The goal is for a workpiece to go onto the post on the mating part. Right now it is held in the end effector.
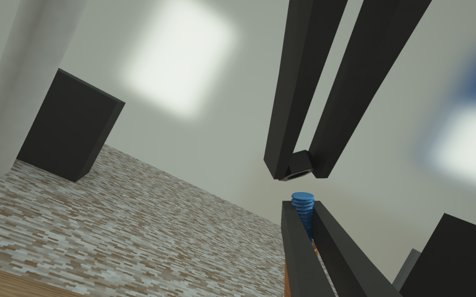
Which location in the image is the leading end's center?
[298, 175]
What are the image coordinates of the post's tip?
[302, 195]
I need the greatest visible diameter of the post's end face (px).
22 px
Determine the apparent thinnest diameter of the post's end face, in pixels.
7 px
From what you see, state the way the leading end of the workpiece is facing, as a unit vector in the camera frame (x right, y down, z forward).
[0.28, 0.91, -0.30]
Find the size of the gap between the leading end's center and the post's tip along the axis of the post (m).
0.010 m
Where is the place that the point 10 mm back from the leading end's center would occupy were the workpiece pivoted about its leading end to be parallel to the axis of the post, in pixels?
[298, 156]
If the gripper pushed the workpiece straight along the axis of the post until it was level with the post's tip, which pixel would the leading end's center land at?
[297, 192]
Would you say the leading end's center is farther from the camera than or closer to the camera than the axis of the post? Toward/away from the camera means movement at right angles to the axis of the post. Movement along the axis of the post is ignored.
Farther
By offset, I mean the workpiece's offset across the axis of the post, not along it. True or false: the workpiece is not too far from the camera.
False
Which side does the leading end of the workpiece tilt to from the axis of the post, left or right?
Right
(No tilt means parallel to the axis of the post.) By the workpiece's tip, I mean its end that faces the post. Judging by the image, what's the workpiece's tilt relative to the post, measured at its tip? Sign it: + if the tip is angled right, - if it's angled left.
22°
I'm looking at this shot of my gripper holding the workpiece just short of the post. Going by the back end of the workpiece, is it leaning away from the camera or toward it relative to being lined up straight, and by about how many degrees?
Away from the camera, 22°
